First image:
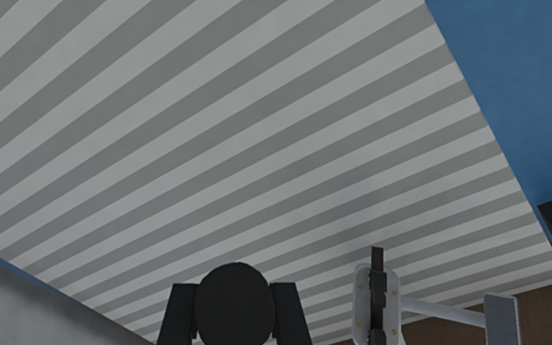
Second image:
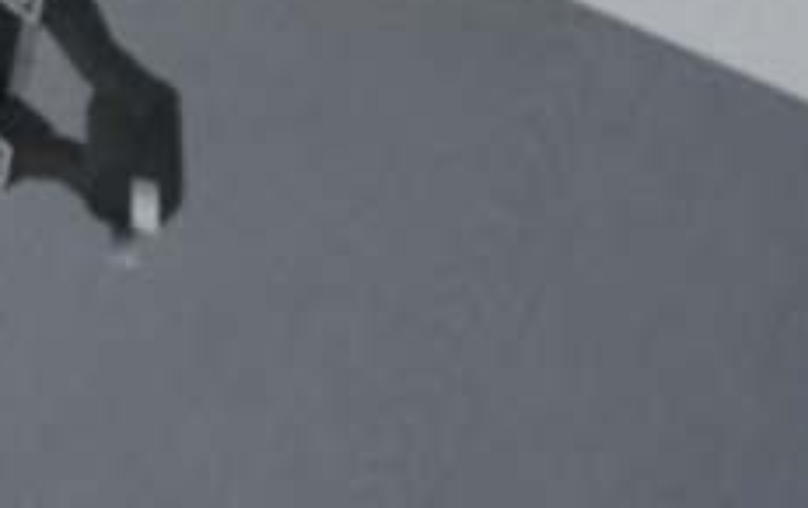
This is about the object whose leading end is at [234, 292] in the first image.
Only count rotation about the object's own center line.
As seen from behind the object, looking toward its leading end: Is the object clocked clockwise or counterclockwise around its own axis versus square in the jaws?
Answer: Counterclockwise
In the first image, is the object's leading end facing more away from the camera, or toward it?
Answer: Away
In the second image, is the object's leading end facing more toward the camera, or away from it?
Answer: Toward
